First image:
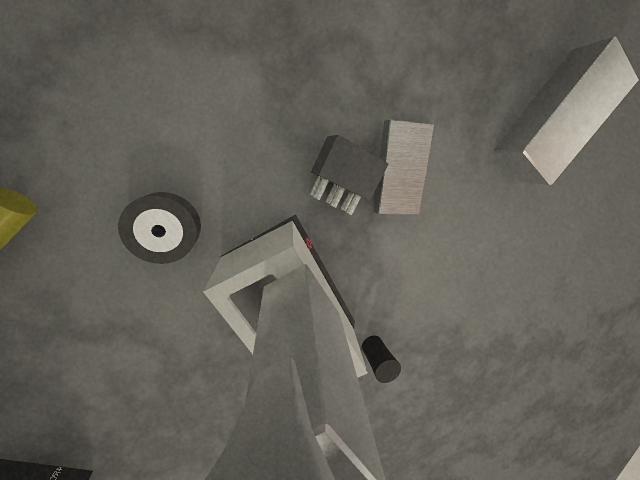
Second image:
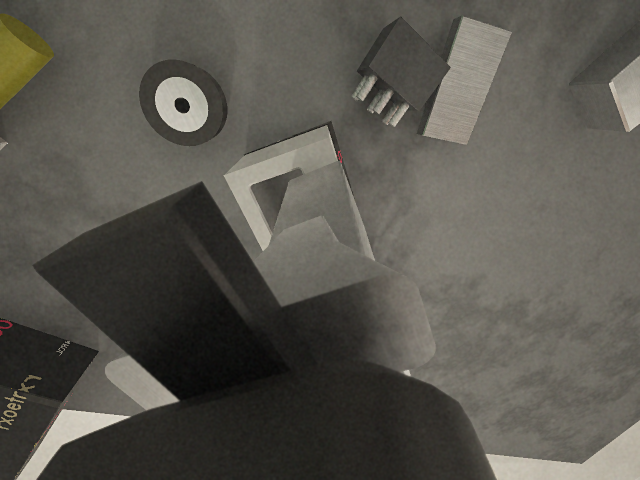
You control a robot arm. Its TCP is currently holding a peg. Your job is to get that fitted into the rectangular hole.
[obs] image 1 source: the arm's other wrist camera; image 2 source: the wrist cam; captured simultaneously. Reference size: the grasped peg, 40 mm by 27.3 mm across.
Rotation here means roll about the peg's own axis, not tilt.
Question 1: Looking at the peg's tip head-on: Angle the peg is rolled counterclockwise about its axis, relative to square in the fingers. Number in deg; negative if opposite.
0

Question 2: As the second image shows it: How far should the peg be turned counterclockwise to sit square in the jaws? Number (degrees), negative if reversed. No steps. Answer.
0
